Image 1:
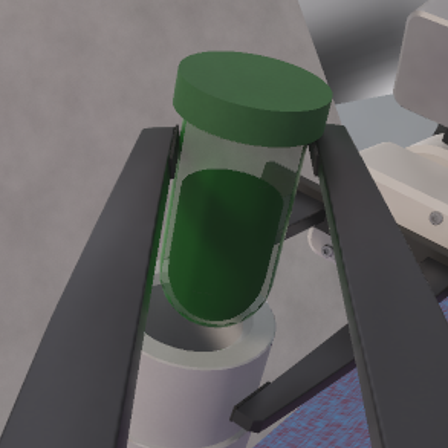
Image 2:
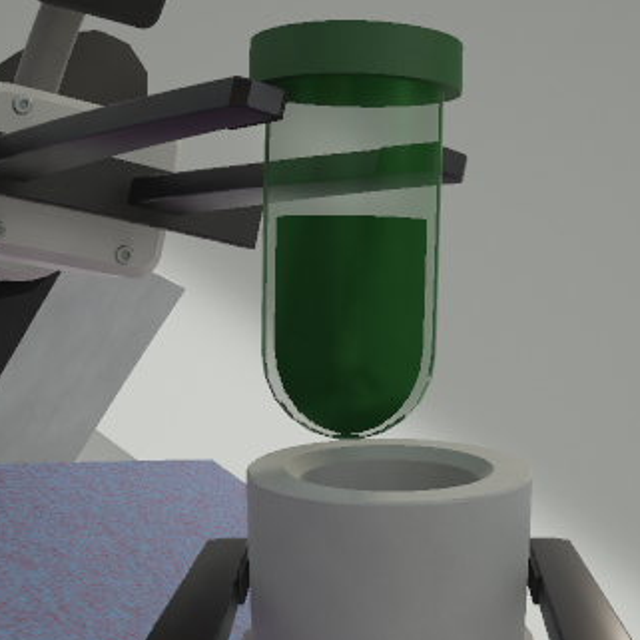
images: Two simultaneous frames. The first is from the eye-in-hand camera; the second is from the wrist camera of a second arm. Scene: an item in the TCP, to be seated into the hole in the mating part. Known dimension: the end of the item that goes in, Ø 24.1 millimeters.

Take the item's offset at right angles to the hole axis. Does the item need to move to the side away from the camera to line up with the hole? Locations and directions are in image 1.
Yes

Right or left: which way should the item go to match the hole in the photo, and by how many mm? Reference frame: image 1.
Left, 4.0 mm

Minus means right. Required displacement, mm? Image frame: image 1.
4.0 mm

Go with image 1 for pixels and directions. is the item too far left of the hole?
no
